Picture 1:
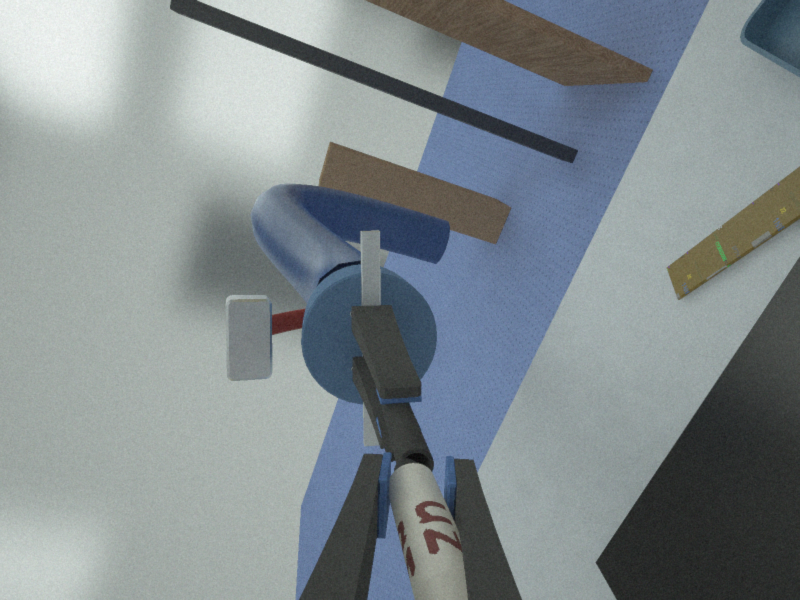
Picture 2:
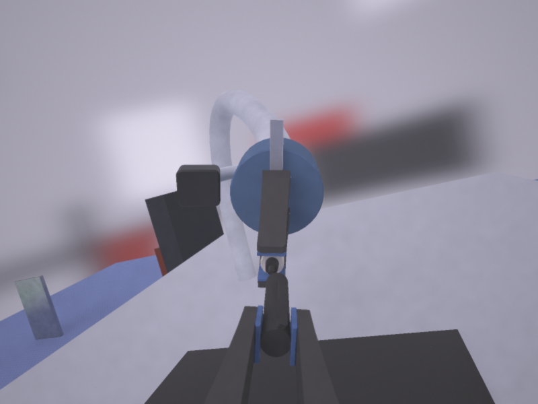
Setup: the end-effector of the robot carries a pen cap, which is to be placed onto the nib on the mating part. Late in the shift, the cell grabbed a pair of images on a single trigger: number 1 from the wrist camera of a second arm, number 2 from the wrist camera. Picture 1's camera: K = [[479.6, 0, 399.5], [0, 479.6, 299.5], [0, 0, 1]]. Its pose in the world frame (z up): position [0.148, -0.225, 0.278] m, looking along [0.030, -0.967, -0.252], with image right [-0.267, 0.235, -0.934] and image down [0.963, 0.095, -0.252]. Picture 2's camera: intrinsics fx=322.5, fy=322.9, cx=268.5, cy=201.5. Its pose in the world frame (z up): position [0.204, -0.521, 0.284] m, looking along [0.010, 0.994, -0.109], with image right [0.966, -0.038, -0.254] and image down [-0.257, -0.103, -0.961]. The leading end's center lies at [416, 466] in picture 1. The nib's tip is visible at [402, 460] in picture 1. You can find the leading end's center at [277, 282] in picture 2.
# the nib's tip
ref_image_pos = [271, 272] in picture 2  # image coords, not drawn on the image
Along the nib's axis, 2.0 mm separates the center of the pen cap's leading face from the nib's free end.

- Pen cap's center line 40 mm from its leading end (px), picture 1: [397, 413]
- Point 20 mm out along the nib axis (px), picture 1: [392, 430]
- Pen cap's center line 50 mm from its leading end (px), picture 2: [275, 343]
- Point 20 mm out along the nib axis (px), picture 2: [269, 289]
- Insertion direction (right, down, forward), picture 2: [0.05, -0.17, 0.98]
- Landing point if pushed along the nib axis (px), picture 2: [277, 280]
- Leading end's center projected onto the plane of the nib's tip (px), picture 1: [417, 469]
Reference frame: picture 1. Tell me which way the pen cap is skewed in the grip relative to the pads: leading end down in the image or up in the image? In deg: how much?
Up, 1°
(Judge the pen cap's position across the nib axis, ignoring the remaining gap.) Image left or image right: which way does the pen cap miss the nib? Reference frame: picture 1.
Image right
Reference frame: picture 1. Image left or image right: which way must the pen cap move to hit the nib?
Image left
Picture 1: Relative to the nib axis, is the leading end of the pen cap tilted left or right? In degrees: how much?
Left, 1°
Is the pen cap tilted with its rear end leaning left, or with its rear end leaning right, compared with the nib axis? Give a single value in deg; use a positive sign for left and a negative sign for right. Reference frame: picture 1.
-1
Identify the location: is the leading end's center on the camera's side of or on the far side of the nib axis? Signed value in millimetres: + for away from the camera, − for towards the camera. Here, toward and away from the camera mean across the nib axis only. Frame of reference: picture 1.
5
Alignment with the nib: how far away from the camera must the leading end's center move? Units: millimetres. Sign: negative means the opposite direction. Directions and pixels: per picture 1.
-5
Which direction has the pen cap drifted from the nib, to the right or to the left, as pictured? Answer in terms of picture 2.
It has drifted to the right.
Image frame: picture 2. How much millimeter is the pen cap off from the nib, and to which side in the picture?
3 mm to the right
